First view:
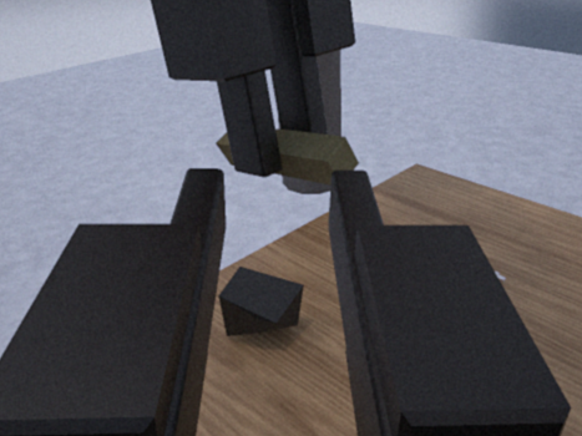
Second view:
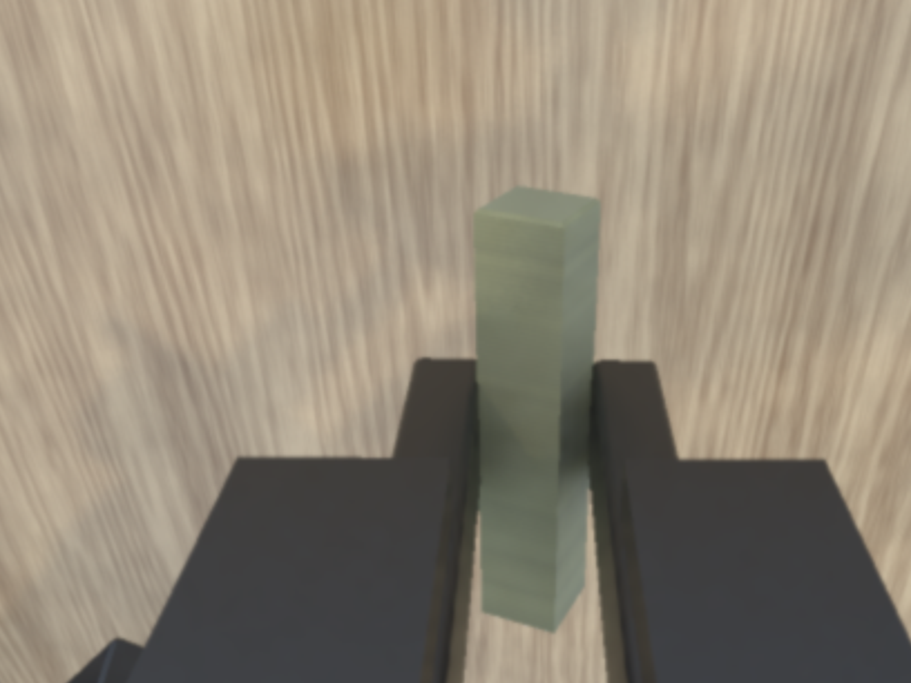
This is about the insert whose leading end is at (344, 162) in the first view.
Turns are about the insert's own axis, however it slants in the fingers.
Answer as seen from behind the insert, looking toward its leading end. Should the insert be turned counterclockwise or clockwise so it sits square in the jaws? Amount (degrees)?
24 deg counterclockwise

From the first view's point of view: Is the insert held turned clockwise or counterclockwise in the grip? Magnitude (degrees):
24 deg counterclockwise

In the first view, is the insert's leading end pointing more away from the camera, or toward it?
Toward

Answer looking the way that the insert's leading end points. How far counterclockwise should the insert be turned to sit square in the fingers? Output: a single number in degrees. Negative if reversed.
24

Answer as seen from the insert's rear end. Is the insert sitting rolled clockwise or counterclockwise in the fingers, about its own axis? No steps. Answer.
Clockwise
